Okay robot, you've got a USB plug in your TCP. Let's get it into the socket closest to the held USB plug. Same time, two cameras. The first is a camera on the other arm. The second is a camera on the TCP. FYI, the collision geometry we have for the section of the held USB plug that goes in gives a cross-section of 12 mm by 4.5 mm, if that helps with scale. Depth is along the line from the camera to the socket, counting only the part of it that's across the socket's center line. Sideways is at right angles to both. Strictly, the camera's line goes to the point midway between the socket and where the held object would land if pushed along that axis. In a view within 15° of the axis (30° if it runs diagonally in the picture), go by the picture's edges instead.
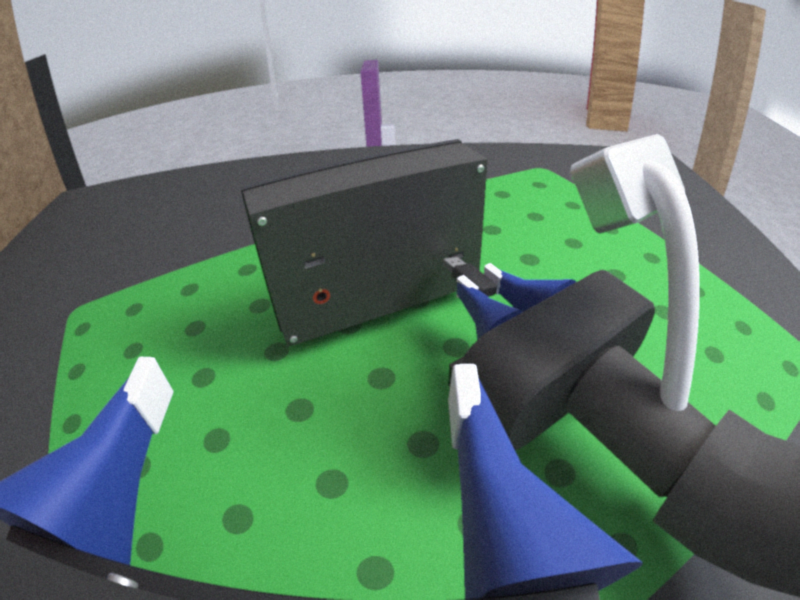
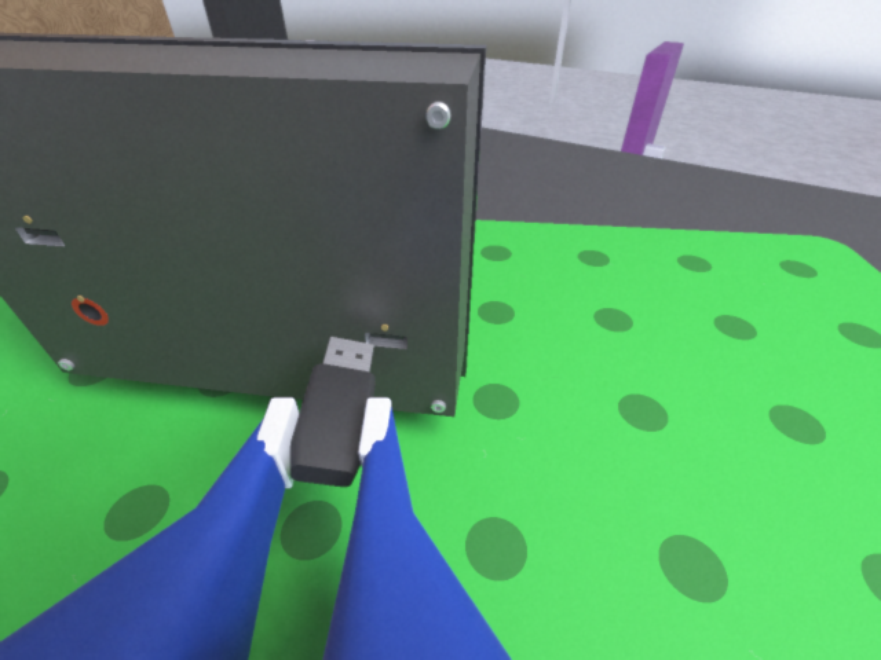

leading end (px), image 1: (449, 260)
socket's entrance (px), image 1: (455, 255)
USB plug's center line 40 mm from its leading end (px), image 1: (489, 292)
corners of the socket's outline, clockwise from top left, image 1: (448, 255), (463, 250), (463, 256), (447, 261)
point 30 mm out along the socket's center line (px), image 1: (479, 279)
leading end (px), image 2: (351, 345)
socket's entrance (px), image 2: (386, 340)
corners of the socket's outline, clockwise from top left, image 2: (364, 332), (406, 336), (407, 349), (366, 345)
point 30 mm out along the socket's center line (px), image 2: (357, 424)
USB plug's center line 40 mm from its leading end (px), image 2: (322, 475)
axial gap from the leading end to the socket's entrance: 6 mm
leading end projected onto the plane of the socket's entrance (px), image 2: (357, 332)
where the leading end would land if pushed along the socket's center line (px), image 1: (445, 256)
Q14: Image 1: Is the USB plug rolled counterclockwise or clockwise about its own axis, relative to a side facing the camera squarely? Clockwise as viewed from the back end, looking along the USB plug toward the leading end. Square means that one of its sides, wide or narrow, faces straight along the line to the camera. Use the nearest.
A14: counterclockwise
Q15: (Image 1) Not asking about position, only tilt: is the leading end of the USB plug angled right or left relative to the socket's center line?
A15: left
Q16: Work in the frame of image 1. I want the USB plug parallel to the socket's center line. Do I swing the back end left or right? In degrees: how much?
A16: left, 6°
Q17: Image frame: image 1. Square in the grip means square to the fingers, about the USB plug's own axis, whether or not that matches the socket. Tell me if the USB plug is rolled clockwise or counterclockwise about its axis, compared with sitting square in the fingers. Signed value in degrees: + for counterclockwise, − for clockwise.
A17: -15
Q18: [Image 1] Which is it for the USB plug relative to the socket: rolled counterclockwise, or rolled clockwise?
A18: clockwise
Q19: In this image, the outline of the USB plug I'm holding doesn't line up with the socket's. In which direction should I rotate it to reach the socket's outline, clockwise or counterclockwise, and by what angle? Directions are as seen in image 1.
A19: Counterclockwise, 15°.
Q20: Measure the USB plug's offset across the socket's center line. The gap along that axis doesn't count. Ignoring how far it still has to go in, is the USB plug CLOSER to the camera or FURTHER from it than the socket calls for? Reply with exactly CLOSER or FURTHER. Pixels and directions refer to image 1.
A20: CLOSER
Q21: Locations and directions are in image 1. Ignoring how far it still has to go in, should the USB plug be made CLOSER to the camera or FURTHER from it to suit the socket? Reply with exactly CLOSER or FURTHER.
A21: FURTHER
